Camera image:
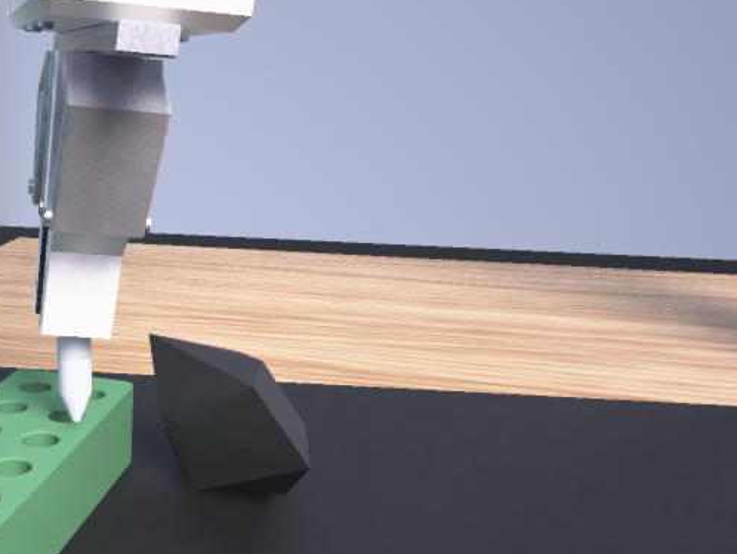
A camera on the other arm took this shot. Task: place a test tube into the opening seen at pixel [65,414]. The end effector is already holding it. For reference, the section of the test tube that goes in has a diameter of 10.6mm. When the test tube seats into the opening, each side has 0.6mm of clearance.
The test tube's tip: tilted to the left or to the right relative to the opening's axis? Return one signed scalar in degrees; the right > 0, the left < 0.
1
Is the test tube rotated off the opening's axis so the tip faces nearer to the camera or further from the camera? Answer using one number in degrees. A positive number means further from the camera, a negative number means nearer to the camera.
-11
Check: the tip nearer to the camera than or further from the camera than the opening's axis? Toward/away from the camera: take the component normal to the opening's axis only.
nearer
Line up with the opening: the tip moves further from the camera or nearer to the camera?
further
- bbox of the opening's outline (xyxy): [48, 408, 83, 421]
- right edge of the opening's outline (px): [83, 414]
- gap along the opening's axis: 3 mm
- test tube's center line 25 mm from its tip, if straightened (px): [75, 346]
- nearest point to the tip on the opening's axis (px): [65, 406]
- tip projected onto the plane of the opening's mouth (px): [76, 429]
